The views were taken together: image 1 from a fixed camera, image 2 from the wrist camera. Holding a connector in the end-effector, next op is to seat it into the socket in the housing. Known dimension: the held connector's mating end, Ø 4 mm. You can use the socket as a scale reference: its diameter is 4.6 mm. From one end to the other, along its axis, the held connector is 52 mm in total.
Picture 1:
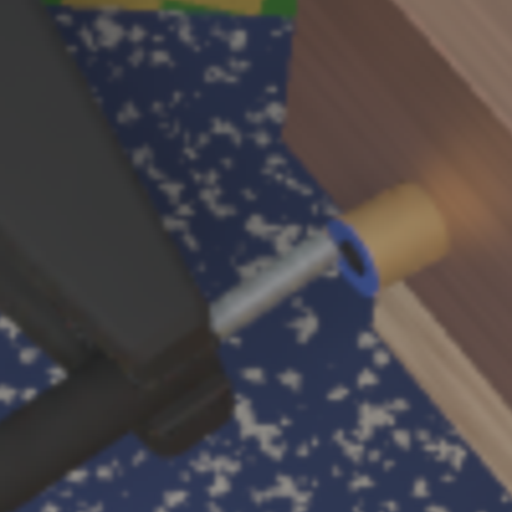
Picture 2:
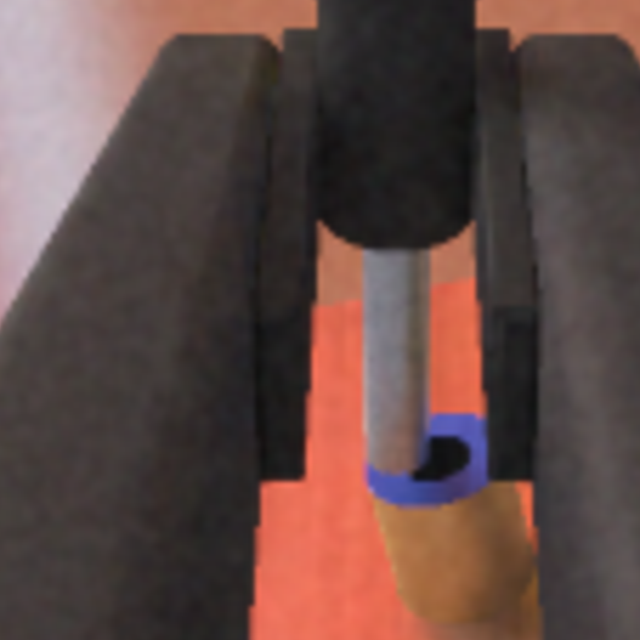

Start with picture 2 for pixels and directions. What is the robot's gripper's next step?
Tilt the connector's rear end 12° left and 2° away from the camera, pivoting on its tip. Shift the connector 2.5 mm right and 1.3 mm away from the camera. Then slide it straight in.
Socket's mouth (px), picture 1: (353,257)
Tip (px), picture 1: (334,242)
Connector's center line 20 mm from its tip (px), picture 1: (183,345)
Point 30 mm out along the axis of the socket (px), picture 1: (124,384)
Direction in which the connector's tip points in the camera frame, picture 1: [0.83, -0.53, 0.19]
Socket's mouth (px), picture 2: (436,459)
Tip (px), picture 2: (396,461)
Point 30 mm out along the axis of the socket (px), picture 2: (325,39)
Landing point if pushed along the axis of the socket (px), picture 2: (401,481)
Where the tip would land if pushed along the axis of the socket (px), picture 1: (345,235)
